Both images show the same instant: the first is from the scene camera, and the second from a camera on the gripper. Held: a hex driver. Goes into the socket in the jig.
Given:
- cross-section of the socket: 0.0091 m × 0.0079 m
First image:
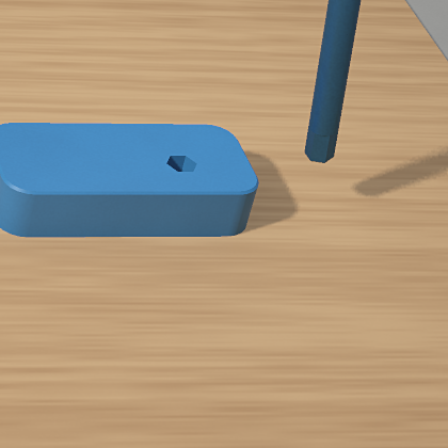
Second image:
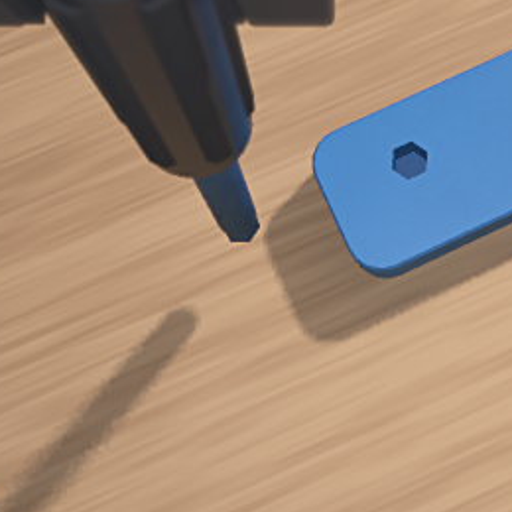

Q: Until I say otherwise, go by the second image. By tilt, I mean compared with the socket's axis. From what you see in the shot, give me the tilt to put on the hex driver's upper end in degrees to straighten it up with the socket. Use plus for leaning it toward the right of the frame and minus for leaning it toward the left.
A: -7°
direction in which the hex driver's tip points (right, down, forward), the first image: [0.03, 0.76, 0.65]
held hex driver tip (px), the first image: (318, 156)
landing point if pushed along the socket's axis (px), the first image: (315, 167)
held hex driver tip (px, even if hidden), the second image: (241, 226)
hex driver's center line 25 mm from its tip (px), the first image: (331, 82)
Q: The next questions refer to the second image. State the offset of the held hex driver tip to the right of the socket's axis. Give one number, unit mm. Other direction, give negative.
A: -37
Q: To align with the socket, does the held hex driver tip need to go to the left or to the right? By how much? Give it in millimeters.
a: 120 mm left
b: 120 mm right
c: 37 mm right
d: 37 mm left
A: c
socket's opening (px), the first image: (181, 163)
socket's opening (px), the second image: (409, 160)
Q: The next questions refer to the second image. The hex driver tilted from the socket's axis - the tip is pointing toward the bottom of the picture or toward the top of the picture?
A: down
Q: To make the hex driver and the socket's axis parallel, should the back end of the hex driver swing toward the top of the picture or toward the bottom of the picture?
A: down
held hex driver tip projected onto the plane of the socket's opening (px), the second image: (245, 229)
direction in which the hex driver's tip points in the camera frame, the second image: [-0.13, 0.24, 0.96]
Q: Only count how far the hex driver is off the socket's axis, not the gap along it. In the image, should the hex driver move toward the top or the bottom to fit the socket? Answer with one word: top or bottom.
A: top
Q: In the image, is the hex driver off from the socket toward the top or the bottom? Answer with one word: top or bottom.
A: bottom
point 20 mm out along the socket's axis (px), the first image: (197, 104)
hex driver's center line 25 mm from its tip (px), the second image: (228, 198)
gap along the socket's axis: 4 mm
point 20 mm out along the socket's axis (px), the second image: (404, 138)
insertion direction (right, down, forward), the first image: [-0.11, 0.77, 0.63]
